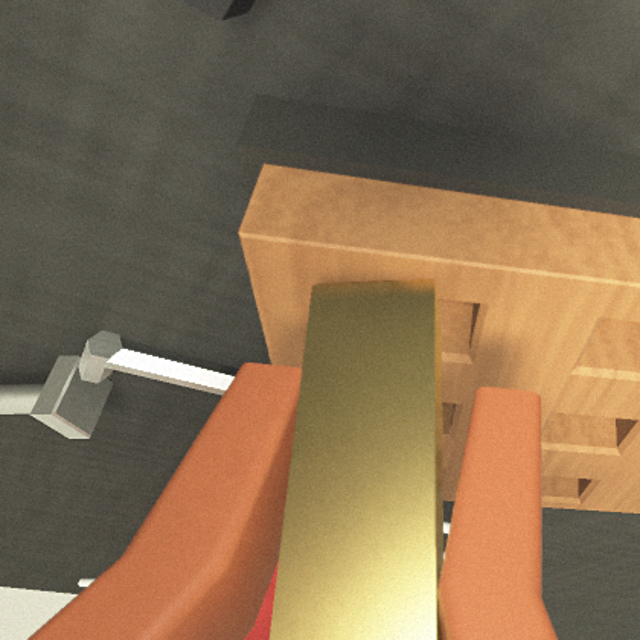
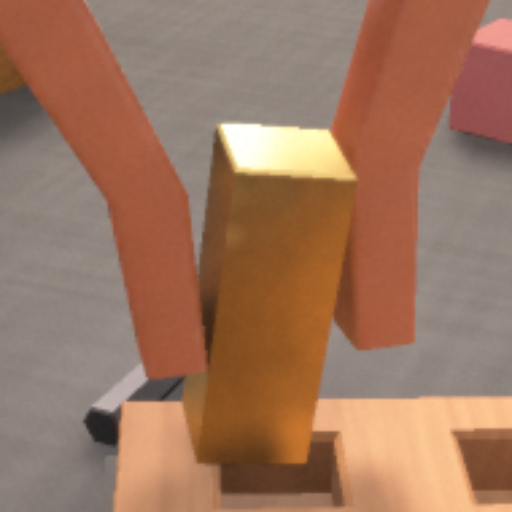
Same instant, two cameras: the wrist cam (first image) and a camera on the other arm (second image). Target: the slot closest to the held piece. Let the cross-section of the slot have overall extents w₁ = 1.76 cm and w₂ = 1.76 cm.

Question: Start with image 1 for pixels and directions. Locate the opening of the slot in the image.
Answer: (417,329)

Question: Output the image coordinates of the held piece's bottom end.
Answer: (382,309)

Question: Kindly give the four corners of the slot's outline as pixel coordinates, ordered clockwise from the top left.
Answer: (358,293), (480,307), (467,360), (360,349)

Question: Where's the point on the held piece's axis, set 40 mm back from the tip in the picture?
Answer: (366,617)

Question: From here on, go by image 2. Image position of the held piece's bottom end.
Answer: (242,435)

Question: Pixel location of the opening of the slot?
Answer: (279,468)

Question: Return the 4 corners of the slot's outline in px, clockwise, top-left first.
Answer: (218,436), (334,435), (345,502), (221,504)

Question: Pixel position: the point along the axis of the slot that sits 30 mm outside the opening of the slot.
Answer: (284,285)

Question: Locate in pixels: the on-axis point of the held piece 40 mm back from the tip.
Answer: (279,189)

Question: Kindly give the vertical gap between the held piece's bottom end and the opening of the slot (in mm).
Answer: 1.2 mm

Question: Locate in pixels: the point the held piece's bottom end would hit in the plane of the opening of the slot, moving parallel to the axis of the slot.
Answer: (241,442)

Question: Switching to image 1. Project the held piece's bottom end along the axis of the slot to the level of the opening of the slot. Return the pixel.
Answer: (383,302)

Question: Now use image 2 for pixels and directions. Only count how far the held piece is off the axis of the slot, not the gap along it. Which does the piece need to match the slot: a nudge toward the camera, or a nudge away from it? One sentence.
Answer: It needs a nudge toward the camera.

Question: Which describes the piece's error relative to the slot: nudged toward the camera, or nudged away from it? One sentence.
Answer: It's nudged away from the camera.

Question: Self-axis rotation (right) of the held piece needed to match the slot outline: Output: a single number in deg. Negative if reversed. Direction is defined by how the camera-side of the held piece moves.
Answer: -8

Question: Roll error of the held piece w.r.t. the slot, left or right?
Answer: right

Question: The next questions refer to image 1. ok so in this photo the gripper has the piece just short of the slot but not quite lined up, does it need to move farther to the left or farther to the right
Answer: farther to the right

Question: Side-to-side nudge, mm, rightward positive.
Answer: 5.7 mm

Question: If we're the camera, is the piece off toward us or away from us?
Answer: toward us

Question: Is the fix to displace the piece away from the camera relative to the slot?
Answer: Yes
